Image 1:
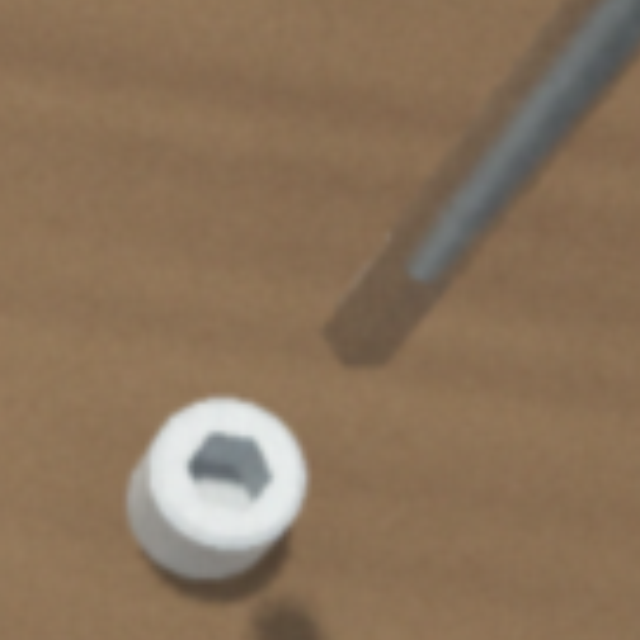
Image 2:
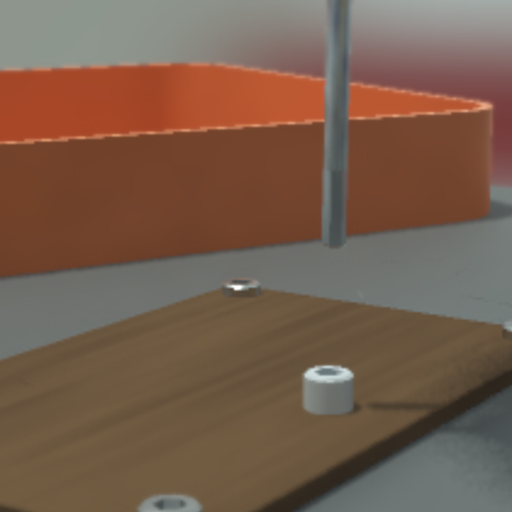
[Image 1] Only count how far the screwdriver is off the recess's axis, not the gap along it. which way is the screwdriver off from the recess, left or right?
right
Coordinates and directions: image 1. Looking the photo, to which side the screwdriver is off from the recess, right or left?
Right
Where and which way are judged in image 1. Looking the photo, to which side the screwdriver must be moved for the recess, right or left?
Left
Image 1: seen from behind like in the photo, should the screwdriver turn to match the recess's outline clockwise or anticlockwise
clockwise
